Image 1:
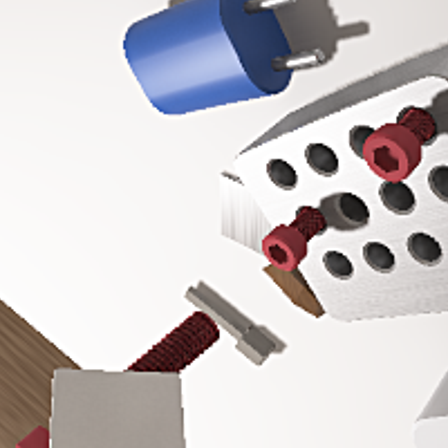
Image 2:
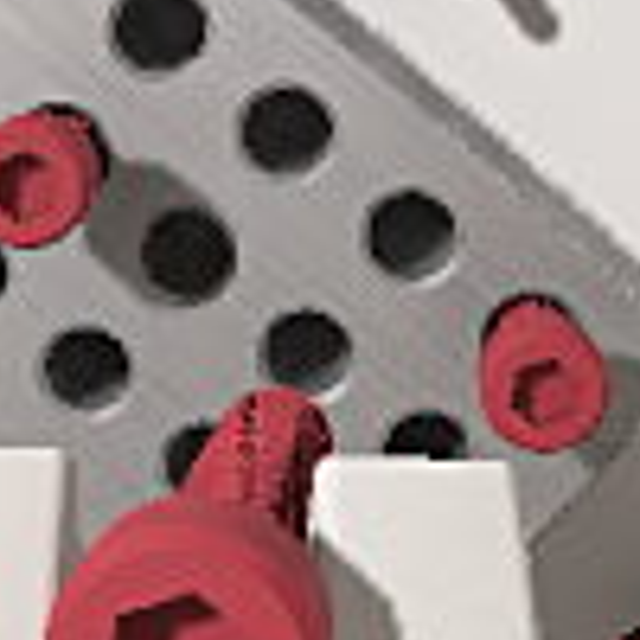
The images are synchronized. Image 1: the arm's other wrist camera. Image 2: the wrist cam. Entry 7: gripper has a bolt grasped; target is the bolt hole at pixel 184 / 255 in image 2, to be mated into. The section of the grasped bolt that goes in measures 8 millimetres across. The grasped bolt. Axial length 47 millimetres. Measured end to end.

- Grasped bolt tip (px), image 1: (207, 325)
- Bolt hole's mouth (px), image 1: (351, 209)
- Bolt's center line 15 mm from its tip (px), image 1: (156, 368)
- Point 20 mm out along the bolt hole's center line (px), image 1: (317, 246)
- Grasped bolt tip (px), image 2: (275, 443)
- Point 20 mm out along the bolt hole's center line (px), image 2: (160, 300)
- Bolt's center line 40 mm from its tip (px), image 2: (201, 618)
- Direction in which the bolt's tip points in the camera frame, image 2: [0.13, -0.31, 0.94]
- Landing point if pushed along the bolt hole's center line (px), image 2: (318, 237)
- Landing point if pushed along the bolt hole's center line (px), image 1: (357, 170)

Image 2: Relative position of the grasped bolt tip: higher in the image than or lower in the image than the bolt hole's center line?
Higher

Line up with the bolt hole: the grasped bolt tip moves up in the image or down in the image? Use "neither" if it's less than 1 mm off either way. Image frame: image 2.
Down

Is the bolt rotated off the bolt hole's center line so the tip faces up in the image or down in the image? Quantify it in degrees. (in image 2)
Down, 6.0°

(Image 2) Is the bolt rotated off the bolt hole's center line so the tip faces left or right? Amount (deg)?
Right, 1.4°

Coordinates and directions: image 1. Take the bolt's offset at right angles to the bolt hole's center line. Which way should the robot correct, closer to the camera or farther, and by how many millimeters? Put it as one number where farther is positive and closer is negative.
+12.5 mm

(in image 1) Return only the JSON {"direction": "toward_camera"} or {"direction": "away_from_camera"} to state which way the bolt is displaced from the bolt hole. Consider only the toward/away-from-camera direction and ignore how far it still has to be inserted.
{"direction": "toward_camera"}
